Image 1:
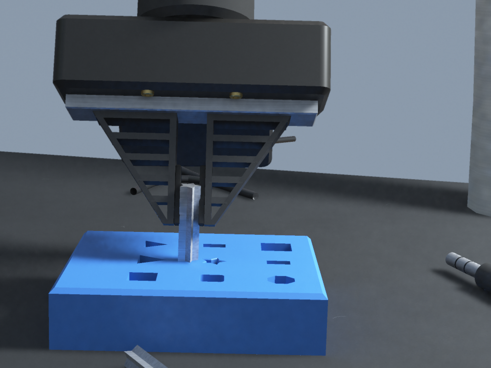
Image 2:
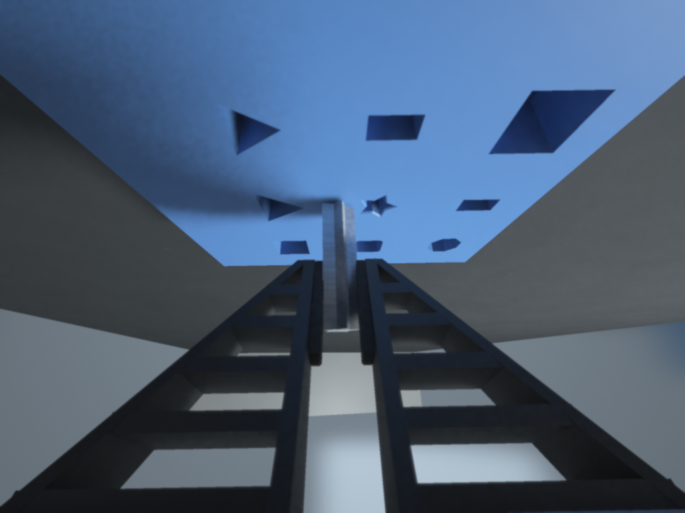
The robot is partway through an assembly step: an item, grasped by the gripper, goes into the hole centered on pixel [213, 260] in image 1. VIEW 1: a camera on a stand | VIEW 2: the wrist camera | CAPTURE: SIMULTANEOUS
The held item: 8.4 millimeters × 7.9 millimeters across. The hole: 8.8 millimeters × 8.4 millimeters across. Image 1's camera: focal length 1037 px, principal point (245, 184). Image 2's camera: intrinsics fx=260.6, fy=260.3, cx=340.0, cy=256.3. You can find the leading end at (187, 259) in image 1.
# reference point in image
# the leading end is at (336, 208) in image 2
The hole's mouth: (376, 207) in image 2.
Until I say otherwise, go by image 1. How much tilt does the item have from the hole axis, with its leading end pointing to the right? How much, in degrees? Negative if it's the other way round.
-1
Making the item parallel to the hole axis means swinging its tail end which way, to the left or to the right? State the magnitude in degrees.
1° left
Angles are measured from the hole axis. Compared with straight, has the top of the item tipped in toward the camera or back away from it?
It has tipped 3 degrees in toward the camera.
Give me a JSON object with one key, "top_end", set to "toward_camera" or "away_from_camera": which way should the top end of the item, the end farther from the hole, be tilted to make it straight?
{"top_end": "away_from_camera"}
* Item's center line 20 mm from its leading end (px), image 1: (188, 210)
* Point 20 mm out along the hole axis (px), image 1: (214, 211)
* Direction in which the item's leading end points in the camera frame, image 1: [-0.04, 0.97, 0.24]
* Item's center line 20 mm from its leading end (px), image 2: (339, 284)
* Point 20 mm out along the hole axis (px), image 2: (383, 281)
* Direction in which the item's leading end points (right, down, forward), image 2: [-0.03, -0.94, 0.35]
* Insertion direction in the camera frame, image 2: [-0.02, -0.92, 0.39]
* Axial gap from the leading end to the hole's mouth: 0.4 mm
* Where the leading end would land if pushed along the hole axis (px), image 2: (336, 207)
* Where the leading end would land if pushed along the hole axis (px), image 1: (187, 260)
